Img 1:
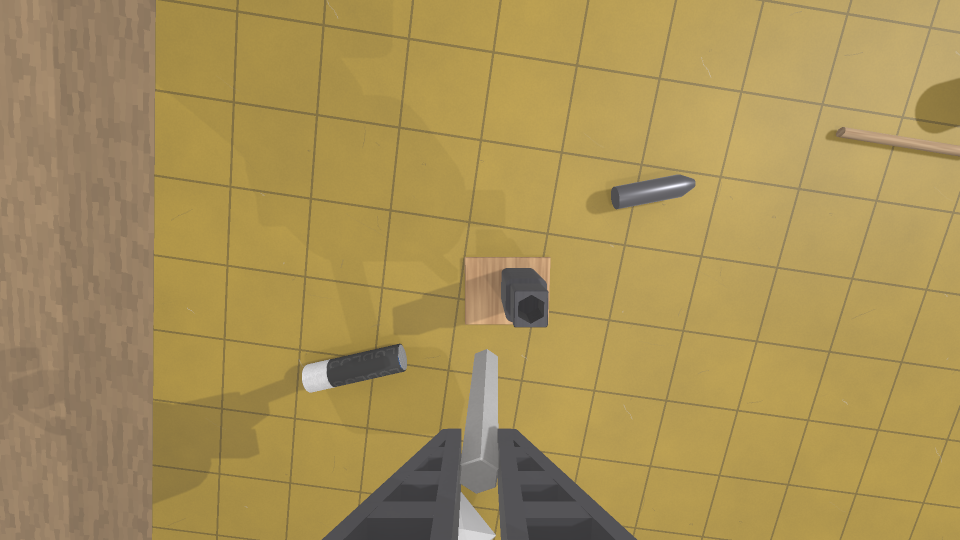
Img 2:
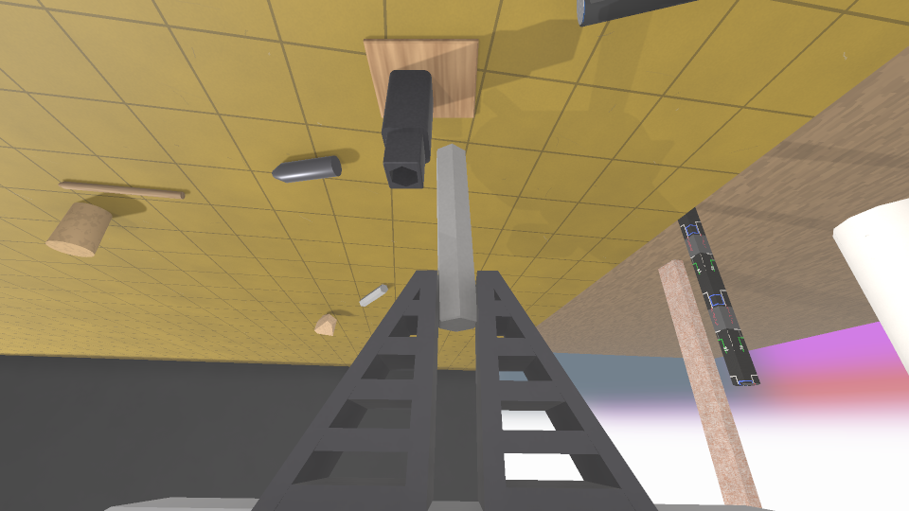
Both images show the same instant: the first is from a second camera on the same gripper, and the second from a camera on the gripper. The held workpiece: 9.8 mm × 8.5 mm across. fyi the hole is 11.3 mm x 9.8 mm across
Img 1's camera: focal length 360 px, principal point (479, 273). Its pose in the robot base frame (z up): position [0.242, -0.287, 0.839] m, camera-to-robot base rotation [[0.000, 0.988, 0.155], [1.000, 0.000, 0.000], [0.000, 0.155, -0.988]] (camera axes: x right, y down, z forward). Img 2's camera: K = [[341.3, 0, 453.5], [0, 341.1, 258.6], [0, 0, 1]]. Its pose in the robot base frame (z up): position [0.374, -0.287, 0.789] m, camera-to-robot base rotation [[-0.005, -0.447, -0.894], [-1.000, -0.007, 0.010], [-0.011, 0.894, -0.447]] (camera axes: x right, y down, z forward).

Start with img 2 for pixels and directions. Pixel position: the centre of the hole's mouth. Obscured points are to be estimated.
(404, 176)

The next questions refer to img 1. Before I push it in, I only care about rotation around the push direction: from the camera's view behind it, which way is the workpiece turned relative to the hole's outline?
Clockwise

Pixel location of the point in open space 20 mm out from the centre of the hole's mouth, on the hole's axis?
(539, 324)

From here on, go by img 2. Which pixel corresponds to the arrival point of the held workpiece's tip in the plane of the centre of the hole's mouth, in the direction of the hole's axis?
(450, 140)

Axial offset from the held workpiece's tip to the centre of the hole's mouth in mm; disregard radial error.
6 mm

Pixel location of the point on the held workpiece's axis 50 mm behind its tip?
(457, 305)

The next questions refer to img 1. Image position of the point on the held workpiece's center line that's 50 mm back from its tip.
(479, 460)

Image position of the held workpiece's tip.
(485, 360)

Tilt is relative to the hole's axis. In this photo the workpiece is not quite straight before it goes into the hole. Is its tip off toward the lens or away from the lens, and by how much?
Toward the lens, 4°

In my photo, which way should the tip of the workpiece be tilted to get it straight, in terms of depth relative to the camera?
Away from the camera

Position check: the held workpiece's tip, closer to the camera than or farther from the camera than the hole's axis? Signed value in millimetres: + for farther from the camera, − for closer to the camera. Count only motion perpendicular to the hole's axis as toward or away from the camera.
+13

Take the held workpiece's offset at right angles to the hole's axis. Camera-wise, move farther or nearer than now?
Nearer

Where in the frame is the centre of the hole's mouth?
(531, 309)

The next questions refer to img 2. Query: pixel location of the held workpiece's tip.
(450, 155)

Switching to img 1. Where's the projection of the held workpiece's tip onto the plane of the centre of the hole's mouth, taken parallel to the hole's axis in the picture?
(485, 354)

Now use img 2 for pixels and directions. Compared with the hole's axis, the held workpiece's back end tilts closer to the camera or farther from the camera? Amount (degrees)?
Closer, 5°
